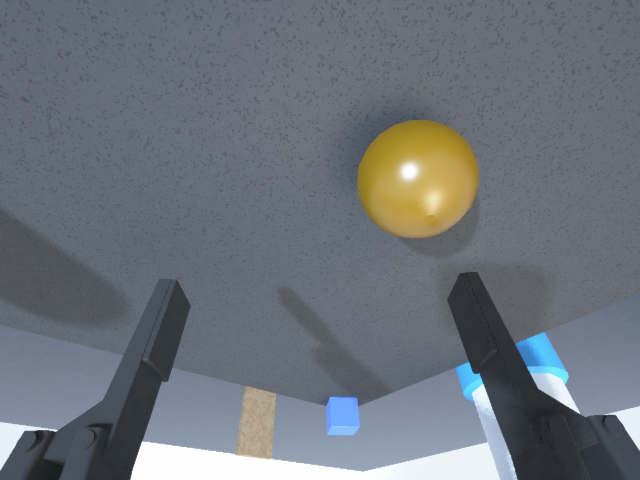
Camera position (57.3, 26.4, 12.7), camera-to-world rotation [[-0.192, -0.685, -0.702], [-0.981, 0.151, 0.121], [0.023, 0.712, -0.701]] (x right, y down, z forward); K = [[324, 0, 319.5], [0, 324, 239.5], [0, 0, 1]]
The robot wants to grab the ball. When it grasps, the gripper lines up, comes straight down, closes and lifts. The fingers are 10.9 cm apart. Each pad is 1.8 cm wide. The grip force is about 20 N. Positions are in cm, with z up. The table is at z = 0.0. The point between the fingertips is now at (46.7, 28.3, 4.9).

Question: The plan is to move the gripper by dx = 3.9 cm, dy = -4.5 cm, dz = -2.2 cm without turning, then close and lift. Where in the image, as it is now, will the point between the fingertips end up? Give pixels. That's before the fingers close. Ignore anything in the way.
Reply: (421, 158)

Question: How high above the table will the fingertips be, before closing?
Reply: 2.7 cm

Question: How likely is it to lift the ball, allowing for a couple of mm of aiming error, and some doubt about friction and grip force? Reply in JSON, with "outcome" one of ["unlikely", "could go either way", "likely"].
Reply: {"outcome": "likely"}

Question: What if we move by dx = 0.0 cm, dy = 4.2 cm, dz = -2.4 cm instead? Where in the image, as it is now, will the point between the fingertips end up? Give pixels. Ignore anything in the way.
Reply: (230, 259)

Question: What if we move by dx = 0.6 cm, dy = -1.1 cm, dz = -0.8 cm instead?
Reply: (341, 262)

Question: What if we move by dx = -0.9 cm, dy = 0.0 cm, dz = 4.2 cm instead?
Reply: (326, 406)

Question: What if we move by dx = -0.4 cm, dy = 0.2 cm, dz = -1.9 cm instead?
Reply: (315, 261)

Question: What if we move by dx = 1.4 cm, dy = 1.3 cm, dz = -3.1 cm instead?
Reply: (283, 218)

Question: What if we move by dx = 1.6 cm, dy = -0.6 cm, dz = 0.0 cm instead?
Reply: (327, 262)

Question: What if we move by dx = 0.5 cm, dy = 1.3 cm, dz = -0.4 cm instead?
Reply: (286, 279)

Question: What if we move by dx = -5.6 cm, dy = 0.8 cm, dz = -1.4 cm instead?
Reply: (324, 327)
